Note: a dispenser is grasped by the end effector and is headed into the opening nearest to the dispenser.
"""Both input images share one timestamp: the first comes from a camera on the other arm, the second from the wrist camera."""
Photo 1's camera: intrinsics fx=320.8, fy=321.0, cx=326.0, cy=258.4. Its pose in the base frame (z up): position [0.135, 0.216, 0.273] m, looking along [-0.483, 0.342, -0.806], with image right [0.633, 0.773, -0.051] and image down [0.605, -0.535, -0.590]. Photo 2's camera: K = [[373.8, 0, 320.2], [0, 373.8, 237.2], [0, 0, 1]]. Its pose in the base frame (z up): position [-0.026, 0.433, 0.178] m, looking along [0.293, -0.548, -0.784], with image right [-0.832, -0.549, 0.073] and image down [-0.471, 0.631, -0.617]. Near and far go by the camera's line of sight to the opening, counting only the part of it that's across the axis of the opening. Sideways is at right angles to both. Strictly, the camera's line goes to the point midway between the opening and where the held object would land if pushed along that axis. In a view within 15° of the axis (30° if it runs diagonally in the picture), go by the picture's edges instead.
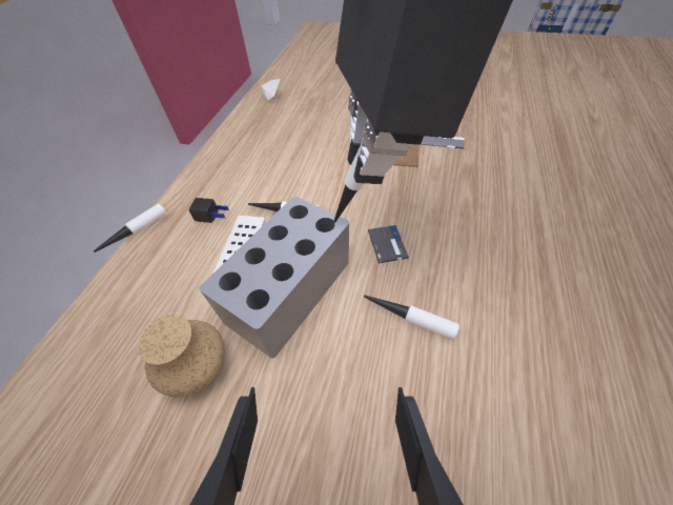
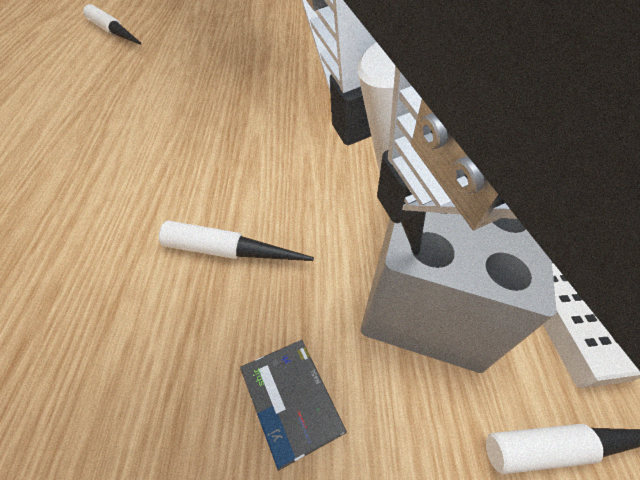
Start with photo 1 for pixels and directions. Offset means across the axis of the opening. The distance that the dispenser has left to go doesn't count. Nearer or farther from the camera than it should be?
farther
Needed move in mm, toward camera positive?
0.8 mm
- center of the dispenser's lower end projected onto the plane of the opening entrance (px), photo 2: [414, 255]
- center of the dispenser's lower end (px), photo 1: [334, 221]
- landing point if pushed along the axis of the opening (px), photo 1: [334, 223]
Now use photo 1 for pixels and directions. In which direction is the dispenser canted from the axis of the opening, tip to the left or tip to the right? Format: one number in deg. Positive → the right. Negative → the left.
-21
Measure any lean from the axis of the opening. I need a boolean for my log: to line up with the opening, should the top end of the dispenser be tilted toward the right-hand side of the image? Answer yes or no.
no
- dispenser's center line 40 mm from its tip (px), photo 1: [351, 187]
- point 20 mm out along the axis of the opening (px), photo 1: [323, 208]
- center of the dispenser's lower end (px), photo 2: [416, 252]
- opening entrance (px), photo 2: [432, 249]
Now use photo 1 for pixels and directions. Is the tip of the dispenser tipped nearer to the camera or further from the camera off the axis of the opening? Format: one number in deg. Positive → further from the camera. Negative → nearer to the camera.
-2
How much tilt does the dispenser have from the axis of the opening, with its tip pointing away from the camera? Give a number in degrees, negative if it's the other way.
-2
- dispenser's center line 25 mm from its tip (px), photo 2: [412, 218]
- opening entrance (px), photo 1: [325, 224]
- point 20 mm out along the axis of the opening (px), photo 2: [449, 216]
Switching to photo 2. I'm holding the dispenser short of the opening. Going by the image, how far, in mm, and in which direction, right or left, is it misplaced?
5.1 mm, left
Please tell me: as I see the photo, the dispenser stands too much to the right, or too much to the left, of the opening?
Too much to the left
